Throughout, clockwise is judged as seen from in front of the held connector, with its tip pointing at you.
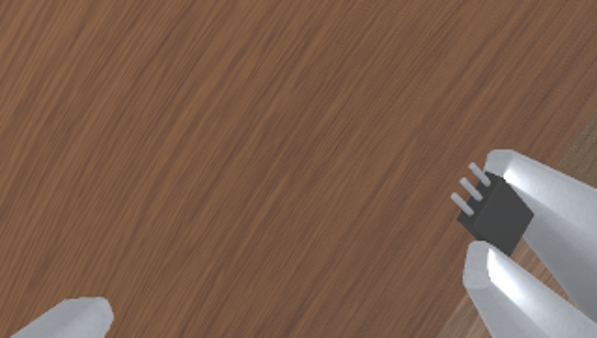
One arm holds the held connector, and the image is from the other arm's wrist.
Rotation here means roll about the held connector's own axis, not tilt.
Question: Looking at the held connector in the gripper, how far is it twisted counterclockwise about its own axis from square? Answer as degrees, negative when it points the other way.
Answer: -20.9
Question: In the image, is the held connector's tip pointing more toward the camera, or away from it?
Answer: Toward
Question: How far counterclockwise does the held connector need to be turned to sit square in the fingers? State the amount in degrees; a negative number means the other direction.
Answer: 20.9
